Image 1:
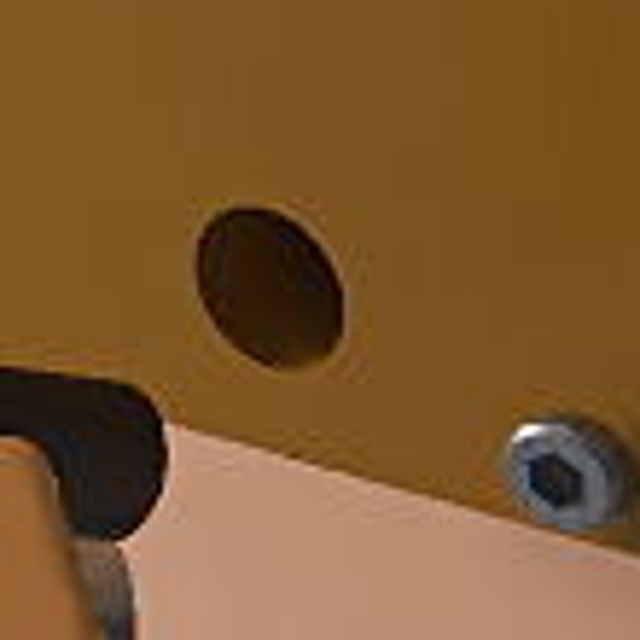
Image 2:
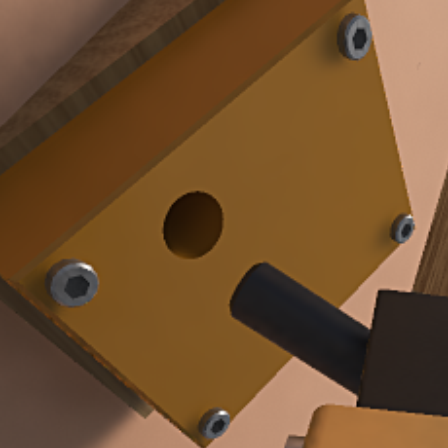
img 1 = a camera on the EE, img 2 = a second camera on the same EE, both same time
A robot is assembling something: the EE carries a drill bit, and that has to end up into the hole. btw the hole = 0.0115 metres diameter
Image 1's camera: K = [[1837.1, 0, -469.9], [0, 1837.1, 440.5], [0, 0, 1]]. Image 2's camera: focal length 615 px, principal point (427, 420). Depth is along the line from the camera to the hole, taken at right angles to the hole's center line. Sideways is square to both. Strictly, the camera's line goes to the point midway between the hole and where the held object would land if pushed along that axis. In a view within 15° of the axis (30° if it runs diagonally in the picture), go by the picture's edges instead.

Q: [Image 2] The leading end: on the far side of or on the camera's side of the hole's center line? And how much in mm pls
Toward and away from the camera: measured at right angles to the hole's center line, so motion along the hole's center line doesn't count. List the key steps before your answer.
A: Image 2: leading end at (244, 286), hole at (194, 226)
Image 1: leading end at (121, 464), hole at (266, 289)
Let g be the gap along the axis, d the offset away from image 2's camera, and s the offset downward in image 2
s ≈ 3.8 mm
In image 2 it looks 9.6 mm out along the axis: 0.66 g + 0.75 d - 0.02 s = 9.6
In image 1 it looks 11.8 mm out along the axis: 0.72 g - 0.16 d - 0.67 s = 11.8
Solving: g = 19.1 mm, d = -3.9 mm
=> 3.9 mm to the camera's side
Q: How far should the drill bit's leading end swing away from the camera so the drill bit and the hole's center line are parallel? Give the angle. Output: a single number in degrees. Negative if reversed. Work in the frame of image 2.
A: 30
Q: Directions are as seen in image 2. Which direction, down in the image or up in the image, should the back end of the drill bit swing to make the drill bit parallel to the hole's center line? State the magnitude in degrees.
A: 1 deg up
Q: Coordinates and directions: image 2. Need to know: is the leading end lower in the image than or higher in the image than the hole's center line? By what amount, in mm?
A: 3.8 mm lower
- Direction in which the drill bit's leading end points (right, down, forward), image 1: [0.92, 0.10, 0.39]
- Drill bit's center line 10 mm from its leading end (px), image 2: (302, 323)
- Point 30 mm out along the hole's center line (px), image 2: (323, 305)
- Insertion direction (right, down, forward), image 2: [-0.77, -0.50, 0.38]
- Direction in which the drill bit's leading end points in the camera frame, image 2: [-0.84, -0.53, -0.13]
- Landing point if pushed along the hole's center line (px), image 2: (165, 235)
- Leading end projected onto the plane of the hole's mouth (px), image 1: (335, 335)
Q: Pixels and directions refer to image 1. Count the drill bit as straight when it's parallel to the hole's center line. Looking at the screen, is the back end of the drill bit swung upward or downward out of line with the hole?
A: upward
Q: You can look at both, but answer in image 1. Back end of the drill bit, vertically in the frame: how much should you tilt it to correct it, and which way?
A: 29°, down
